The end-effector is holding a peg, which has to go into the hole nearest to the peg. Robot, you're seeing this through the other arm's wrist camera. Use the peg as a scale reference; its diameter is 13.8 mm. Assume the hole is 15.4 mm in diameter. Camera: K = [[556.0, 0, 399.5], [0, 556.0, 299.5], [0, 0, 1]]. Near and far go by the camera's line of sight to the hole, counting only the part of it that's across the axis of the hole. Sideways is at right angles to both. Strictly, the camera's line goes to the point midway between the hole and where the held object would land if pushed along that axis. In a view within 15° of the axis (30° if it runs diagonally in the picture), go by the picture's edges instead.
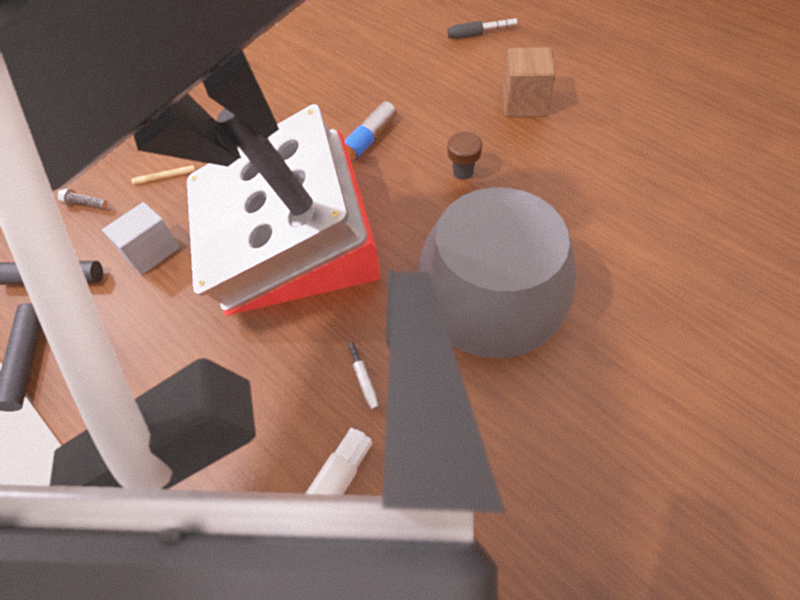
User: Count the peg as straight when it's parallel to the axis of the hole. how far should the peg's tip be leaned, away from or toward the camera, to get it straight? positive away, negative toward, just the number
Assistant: +9.4°
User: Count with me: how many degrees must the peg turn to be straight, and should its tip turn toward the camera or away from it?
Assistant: 9.4 degrees, away from the camera.
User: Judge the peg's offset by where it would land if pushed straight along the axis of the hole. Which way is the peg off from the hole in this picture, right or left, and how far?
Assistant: Right, 4 mm
